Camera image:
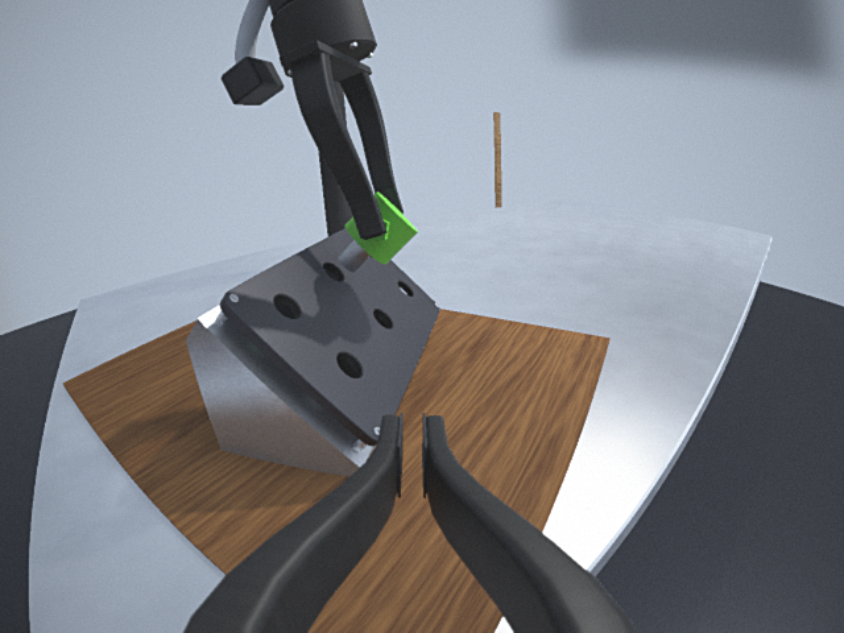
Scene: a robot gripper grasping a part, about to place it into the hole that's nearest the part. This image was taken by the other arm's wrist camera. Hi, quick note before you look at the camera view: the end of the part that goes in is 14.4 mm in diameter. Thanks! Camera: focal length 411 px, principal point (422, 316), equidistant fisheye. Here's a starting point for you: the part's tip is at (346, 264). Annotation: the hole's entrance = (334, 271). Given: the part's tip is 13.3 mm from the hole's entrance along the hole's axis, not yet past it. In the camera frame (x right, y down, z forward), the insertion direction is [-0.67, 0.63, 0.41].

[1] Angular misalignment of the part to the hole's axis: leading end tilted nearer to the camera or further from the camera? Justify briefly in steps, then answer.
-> If it were straight, the part would be seen about 64° from end-on
It's seen about 76° from end-on
Its tail end leans 76 - 64 = 12° further from the camera, so its leading end points nearer to the camera
=> Nearer

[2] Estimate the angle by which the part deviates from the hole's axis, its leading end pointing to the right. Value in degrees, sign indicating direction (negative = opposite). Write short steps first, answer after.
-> Leading end at (346, 264)
30 mm back along its center line: (378, 231)
If it were straight, that would be at (375, 231)
The difference has a component of 2.2 px to the right
At about 1.61 px/mm, that's 2.2 / 1.61 = 1.4 mm
Its tail end leans asin(1.4 / 30) = 3° that way, so its leading end points to the left
=> -3

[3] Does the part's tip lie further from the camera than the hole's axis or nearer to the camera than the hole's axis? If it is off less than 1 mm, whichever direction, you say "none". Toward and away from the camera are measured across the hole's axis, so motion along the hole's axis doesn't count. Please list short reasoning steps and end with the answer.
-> Leading end at (346, 264), hole at (334, 271)
Gap along the axis ≈ 13.3 mm
Pushed straight in, it lands at (334, 278)
Its miss has a component of 5.1 px nearer to the camera
Scale that way ≈ 0.72 px/mm
Offset = 5.1 / 0.72 = 7.1 mm
=> Nearer

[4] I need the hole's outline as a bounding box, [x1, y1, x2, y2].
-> [324, 262, 343, 280]

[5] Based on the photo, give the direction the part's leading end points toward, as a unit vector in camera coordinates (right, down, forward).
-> [-0.71, 0.68, 0.20]

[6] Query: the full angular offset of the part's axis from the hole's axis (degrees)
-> 13
